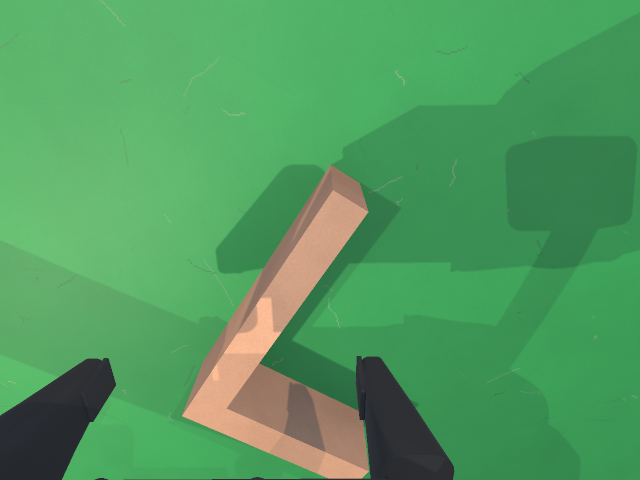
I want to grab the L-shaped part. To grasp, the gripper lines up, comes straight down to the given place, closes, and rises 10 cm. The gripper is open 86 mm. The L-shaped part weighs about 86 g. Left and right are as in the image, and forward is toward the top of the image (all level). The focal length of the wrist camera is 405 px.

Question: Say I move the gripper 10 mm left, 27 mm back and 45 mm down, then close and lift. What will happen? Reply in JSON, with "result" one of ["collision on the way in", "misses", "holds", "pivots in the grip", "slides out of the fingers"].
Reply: {"result": "holds"}

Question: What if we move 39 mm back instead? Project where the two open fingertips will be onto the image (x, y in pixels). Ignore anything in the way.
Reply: [133, 448] and [352, 447]
